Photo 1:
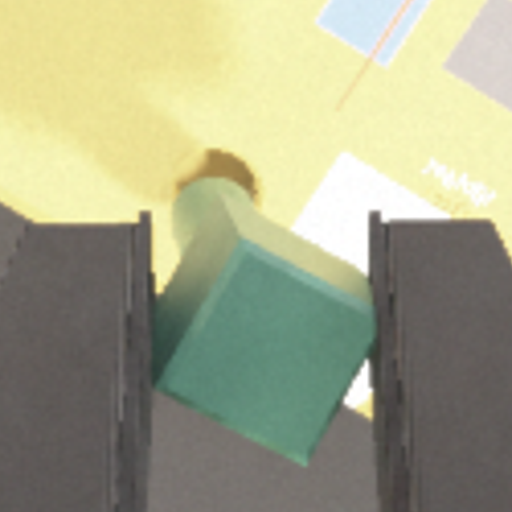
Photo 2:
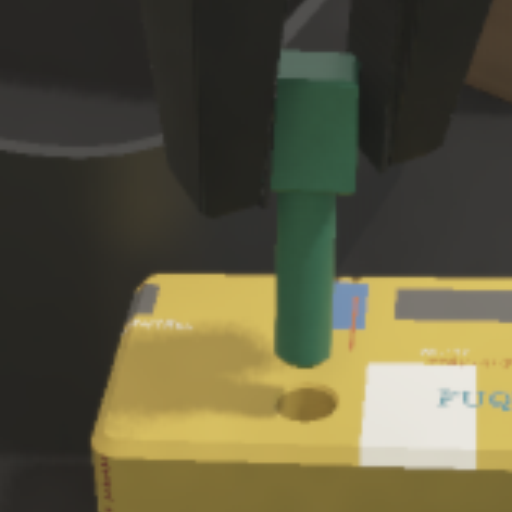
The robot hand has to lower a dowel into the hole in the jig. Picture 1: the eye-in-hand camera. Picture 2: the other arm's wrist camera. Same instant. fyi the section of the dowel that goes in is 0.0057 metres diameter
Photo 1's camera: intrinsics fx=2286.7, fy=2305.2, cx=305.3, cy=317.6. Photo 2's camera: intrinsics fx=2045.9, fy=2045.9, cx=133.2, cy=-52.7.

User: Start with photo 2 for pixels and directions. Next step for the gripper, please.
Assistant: Swing the dowel's tail end 4 deg to the left and 7 deg toward the viewer, pivoting on its tip. Then guide it straight in.

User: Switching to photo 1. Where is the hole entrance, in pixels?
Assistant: (213, 193)

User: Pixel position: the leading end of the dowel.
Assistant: (211, 217)

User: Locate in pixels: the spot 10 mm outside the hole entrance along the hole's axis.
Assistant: (211, 241)

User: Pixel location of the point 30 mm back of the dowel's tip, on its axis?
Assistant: (273, 352)

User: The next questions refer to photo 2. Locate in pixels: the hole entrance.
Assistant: (305, 401)

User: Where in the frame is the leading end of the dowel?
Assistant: (302, 359)

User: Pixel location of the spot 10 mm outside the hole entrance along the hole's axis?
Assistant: (300, 315)

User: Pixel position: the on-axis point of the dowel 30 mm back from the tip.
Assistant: (310, 71)

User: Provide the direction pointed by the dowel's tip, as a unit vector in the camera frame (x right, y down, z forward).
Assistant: [0.00, 0.97, 0.26]

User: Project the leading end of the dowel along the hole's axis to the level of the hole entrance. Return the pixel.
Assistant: (304, 401)

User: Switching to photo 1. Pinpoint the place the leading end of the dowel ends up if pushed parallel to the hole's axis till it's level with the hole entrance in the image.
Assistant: (211, 193)
